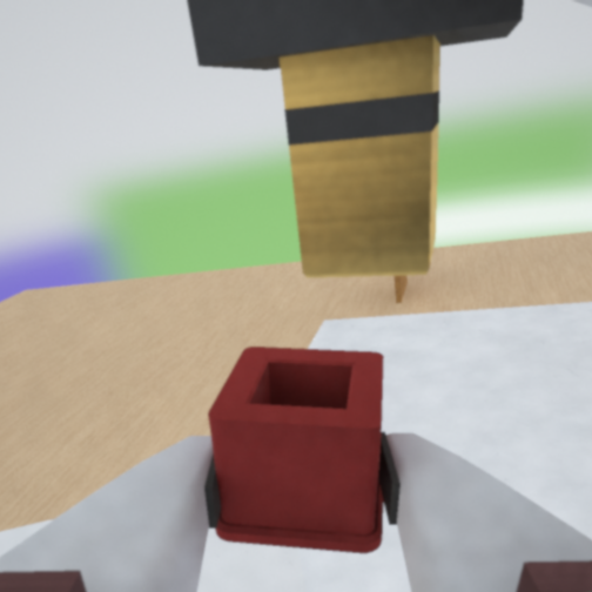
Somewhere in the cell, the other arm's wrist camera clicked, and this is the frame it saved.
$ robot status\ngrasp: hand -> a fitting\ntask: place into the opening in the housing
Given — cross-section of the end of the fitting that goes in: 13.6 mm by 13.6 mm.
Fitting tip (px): (373, 259)
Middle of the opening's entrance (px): (304, 381)
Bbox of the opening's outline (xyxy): [248, 359, 352, 407]
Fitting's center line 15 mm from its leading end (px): (368, 112)
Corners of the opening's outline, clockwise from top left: (268, 359), (352, 363), (346, 407), (248, 402)
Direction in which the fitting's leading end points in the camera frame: [0.10, 0.85, 0.52]
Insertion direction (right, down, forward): [0.01, 0.84, 0.54]
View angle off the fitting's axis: 75 deg
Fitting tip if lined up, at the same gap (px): (300, 229)
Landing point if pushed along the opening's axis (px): (364, 433)
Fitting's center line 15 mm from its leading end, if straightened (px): (381, 111)
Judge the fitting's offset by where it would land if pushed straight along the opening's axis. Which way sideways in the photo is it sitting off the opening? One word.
right
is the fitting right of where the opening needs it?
yes
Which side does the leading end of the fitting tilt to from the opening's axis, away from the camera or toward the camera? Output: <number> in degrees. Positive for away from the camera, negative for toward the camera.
-1
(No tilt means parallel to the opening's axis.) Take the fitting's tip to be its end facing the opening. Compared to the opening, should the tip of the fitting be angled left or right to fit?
Left.
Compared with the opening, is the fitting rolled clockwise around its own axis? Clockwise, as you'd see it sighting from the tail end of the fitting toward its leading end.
Yes
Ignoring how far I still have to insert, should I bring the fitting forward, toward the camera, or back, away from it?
I should bring it back.
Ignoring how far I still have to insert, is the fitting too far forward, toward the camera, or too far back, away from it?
It's too far forward.
